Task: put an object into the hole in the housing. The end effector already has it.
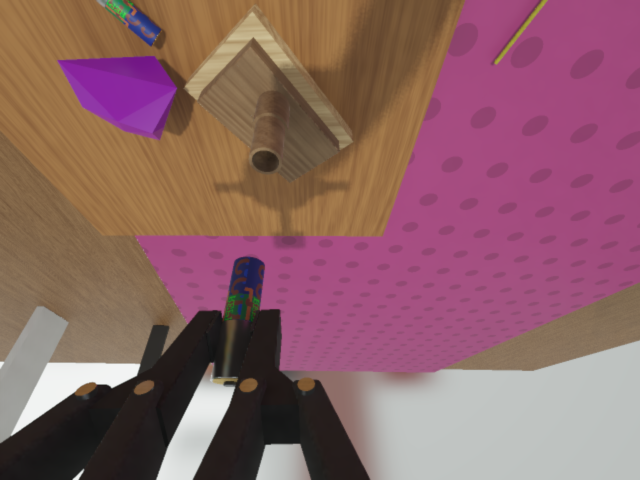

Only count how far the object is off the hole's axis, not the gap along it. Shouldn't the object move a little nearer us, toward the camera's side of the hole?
No
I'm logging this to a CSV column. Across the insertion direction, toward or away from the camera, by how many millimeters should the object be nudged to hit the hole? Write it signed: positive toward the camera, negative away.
-1.4
